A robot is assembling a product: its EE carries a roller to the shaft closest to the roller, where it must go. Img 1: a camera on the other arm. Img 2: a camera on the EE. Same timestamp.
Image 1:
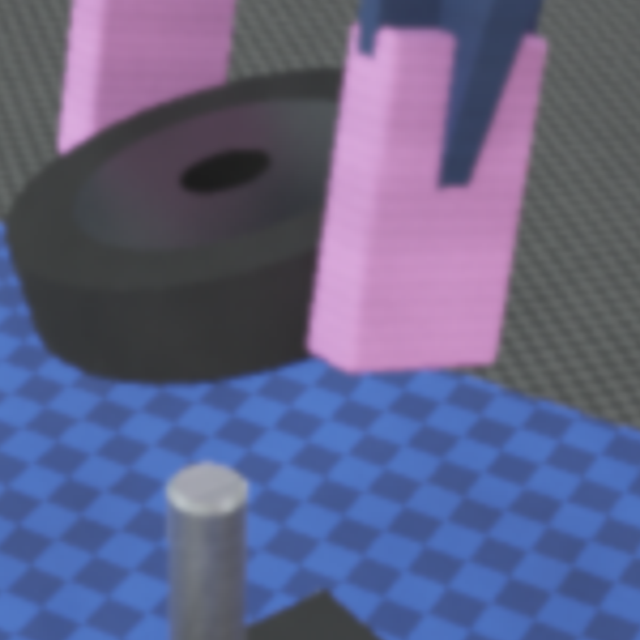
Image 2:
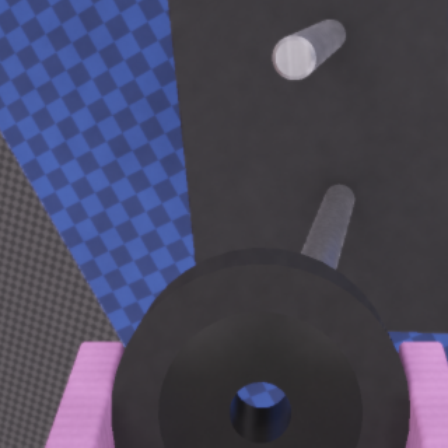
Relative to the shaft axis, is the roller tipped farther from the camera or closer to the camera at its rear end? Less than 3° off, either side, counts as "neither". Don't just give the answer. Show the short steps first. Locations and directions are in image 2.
If it were straight, the roller would be seen about 37° from end-on
It's seen about 24° from end-on
Its rear end leans 37 - 24 = 13° closer to the camera, so its leading end points farther from the camera
Final answer: closer
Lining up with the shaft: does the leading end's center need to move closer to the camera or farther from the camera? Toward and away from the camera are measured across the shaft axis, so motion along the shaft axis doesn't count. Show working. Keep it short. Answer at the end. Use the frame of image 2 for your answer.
Image 2: leading end at (261, 380), shaft at (309, 287)
Image 1: leading end at (252, 267), shaft at (207, 483)
Let g be the gap along the axis, d the offset away from image 2's camera, and s the offset to the right in image 2
s ≈ -2.5 mm
In image 2 it looks 17.4 mm out along the axis: 0.47 g + 0.88 d + 0.02 s = 17.4
In image 1 it looks 22.2 mm out along the axis: 0.79 g + 0.14 d + 0.6 s = 22.2
Solving: g = 29.3 mm, d = 4.2 mm
Final answer: closer
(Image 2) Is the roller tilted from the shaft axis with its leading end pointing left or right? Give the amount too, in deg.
left, 8°
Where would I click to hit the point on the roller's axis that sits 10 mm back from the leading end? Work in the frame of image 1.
(228, 181)
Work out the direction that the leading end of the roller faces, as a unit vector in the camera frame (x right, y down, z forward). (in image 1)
[0.27, 0.85, 0.45]
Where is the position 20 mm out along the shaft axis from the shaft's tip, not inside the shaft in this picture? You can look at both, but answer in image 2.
(292, 337)
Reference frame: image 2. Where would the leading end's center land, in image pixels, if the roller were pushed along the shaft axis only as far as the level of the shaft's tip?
(292, 299)
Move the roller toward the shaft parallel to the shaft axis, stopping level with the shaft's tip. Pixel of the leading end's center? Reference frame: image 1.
(248, 492)
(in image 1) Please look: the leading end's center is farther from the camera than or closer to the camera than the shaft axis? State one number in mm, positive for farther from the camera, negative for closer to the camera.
-1.5
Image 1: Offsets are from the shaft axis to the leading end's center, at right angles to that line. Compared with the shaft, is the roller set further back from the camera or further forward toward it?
Further forward
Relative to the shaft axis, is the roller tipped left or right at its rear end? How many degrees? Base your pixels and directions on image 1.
left, 15°
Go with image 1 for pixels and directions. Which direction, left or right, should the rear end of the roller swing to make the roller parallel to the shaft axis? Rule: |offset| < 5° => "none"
right
